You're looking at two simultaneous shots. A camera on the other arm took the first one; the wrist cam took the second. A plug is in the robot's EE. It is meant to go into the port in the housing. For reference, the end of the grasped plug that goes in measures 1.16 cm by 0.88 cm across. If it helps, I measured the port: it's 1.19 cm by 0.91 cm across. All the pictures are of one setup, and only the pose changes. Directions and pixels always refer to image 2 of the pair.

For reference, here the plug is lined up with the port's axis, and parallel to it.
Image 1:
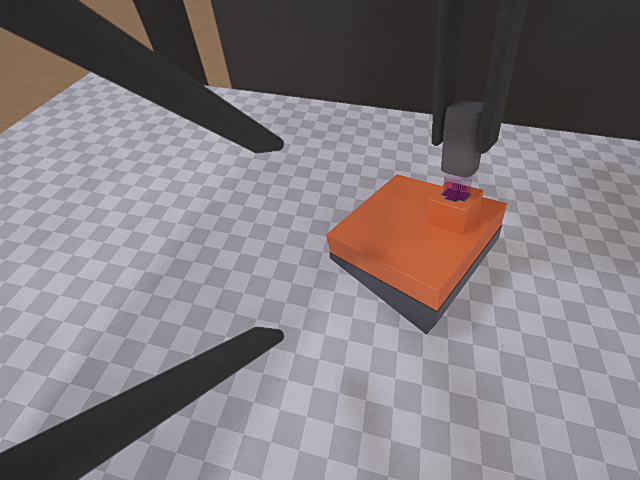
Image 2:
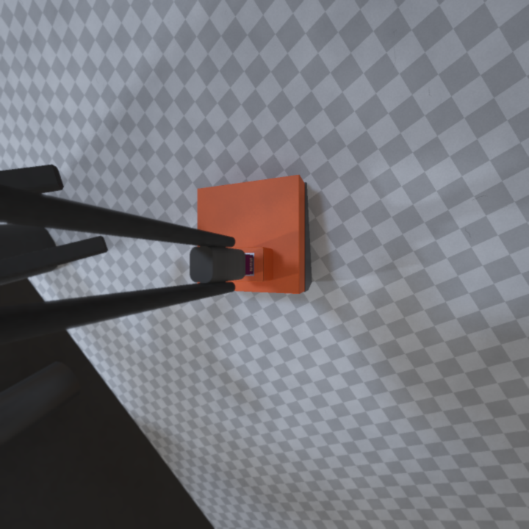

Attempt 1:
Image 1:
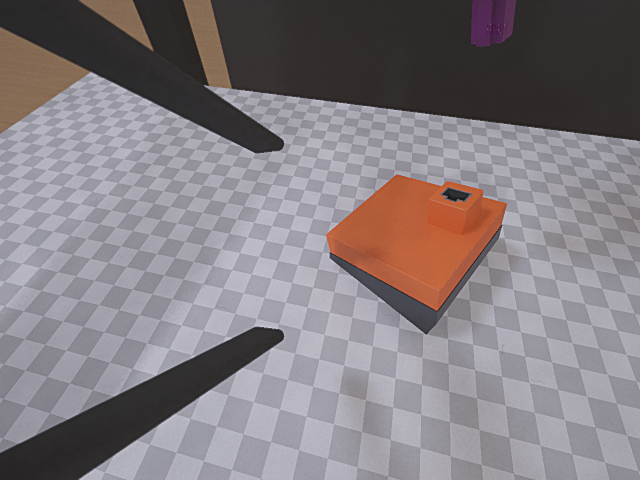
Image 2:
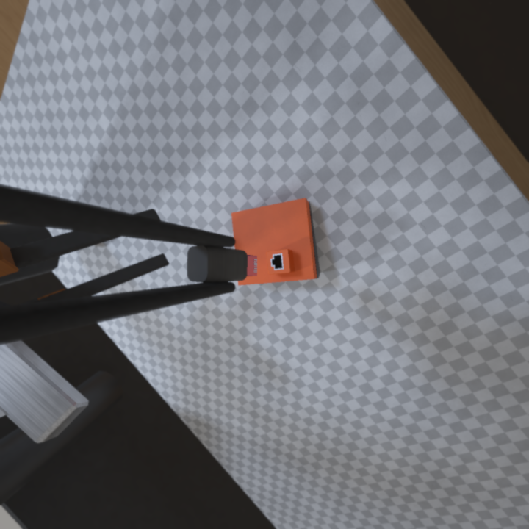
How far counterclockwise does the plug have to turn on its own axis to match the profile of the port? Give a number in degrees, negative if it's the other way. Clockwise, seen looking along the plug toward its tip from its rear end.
6

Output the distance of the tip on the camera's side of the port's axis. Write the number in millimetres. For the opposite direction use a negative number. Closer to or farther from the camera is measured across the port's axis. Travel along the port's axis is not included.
4.8

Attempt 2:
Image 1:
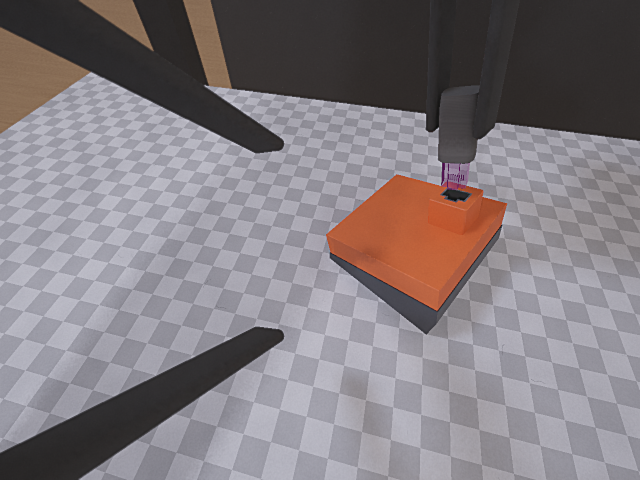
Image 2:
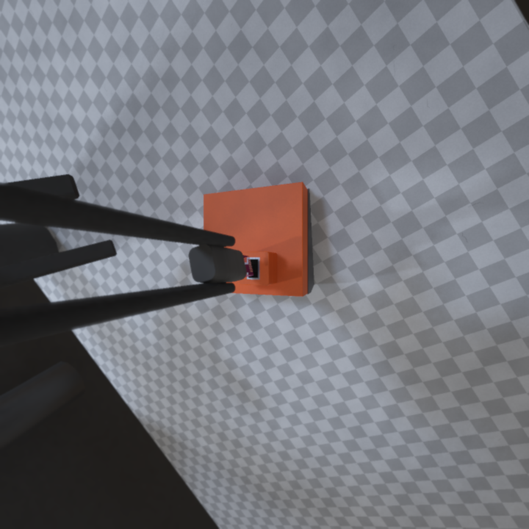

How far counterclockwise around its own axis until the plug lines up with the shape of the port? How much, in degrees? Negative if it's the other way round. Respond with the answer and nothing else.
-14

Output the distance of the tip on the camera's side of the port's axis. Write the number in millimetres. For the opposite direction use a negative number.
-1.3
